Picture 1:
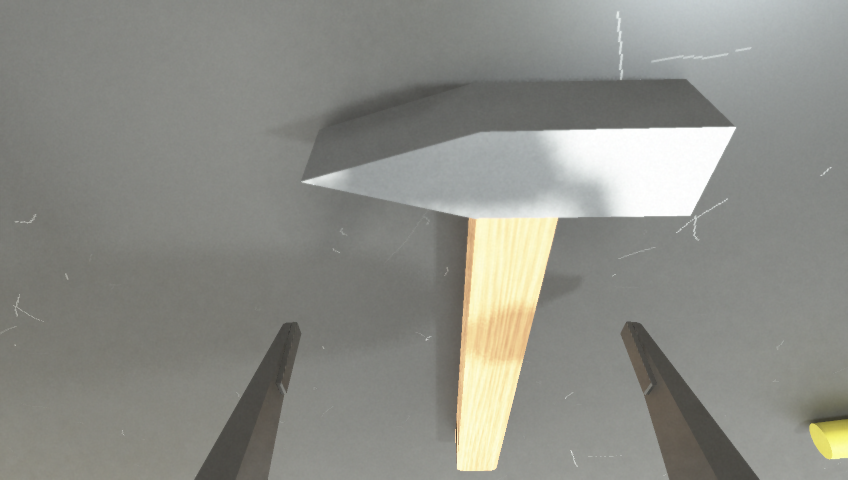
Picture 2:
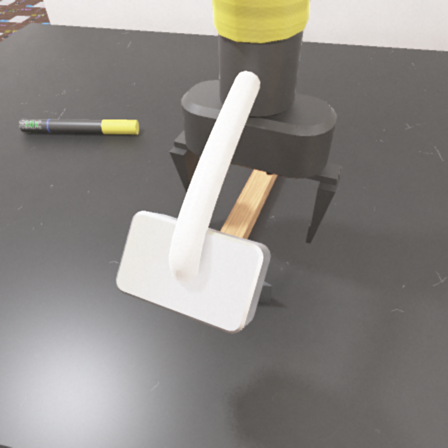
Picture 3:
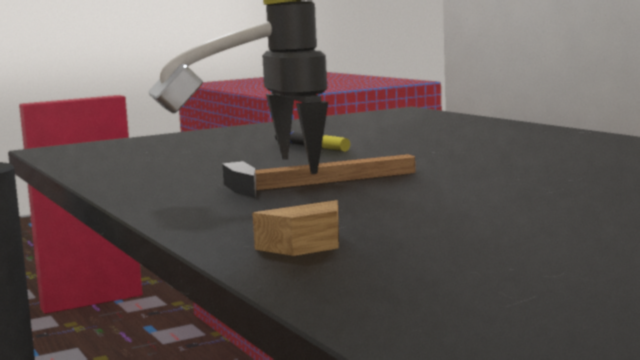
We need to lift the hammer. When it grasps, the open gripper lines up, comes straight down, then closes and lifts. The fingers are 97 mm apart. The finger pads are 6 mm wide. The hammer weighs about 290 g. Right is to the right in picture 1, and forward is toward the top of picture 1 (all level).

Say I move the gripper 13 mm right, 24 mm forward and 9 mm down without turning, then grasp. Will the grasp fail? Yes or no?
No
